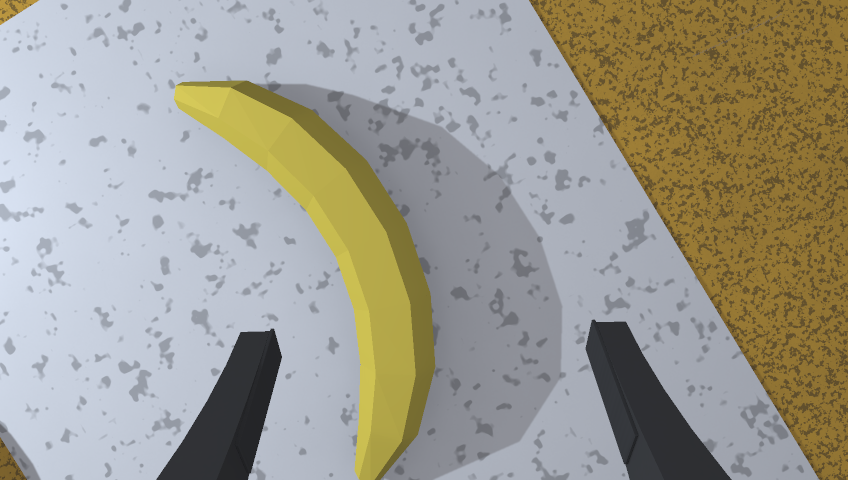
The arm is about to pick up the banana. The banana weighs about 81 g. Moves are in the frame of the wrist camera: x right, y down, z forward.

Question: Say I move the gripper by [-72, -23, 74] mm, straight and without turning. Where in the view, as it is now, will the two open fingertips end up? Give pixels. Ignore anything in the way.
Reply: [140, 241] and [333, 236]

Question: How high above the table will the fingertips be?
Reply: 19 mm

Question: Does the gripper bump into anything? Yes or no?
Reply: Yes
